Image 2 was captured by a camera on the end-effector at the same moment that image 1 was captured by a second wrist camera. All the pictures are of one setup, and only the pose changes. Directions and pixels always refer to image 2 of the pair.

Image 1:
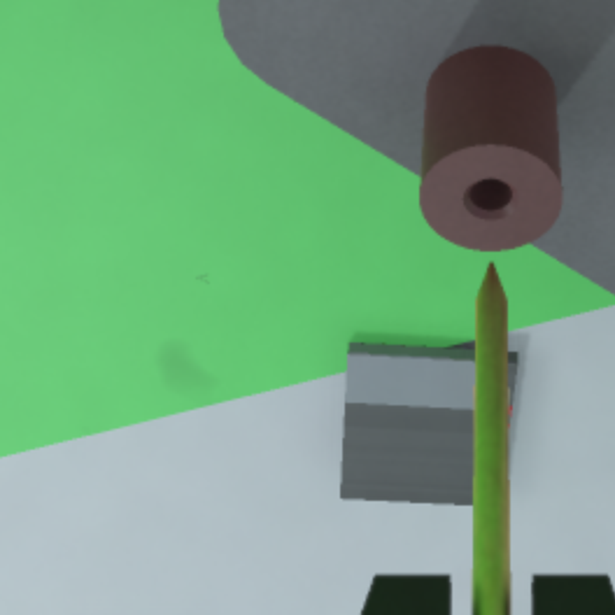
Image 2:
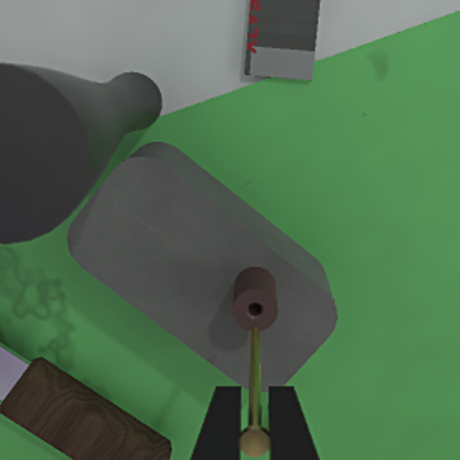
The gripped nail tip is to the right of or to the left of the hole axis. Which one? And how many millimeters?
0 mm

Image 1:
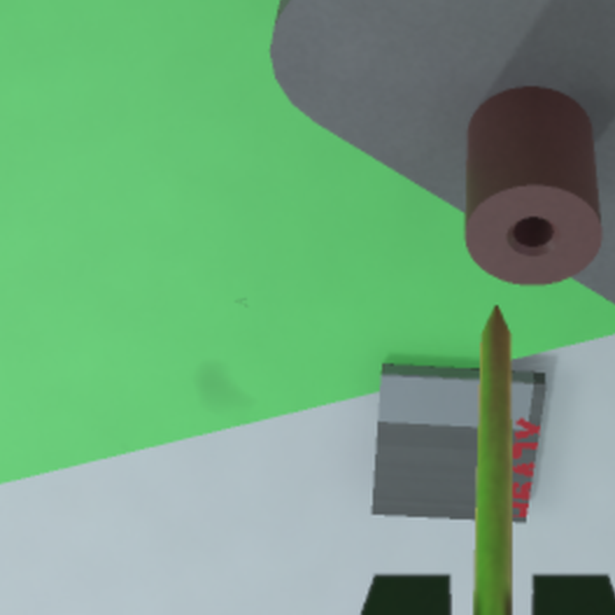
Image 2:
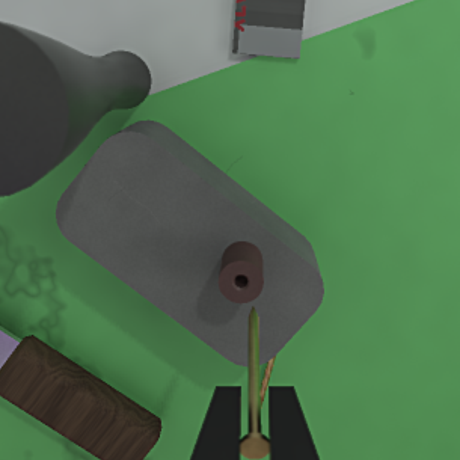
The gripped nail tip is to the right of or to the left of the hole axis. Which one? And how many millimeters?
4 mm right

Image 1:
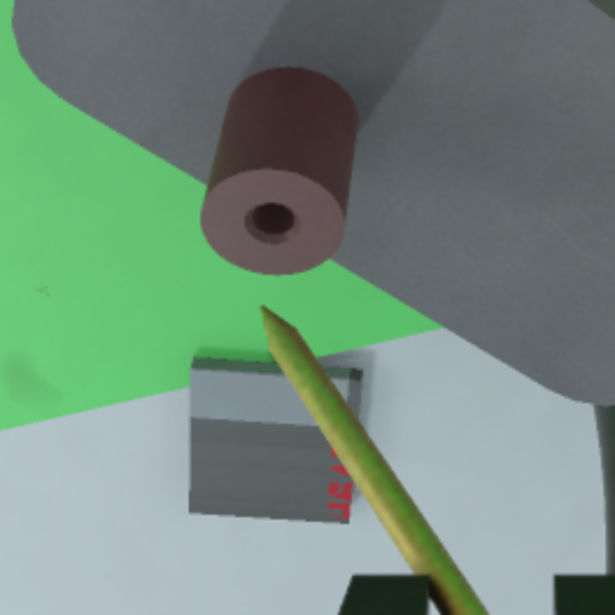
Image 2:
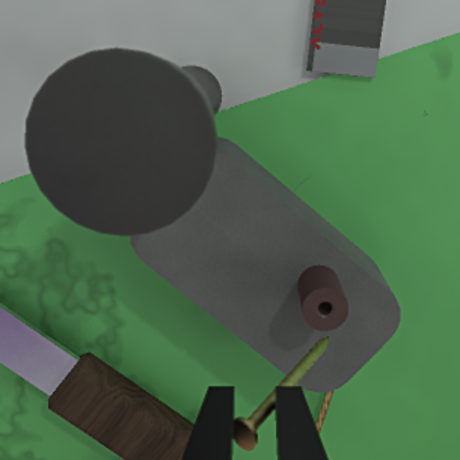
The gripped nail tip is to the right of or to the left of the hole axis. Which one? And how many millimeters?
1 mm left

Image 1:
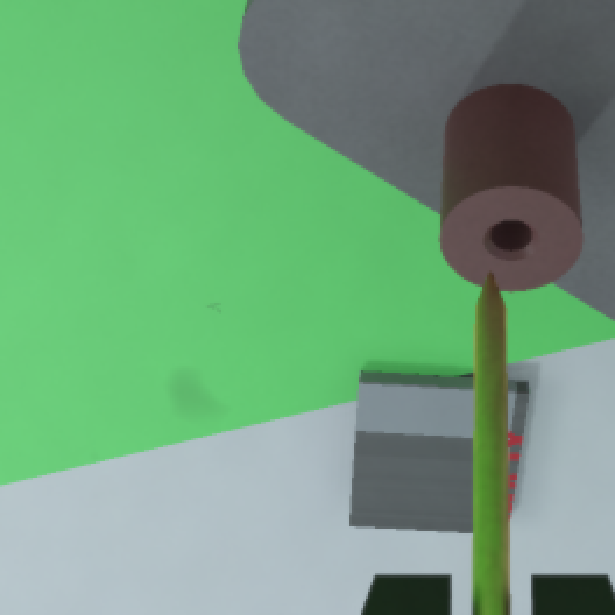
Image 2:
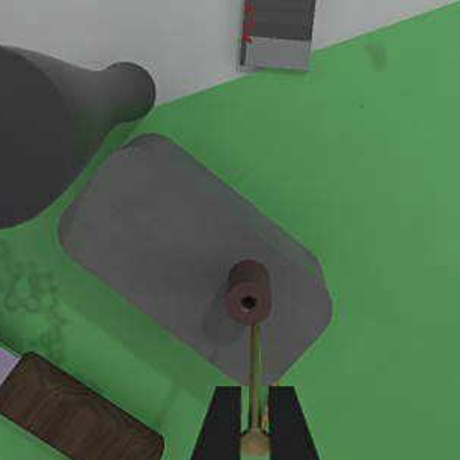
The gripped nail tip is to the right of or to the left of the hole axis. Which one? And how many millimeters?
2 mm right
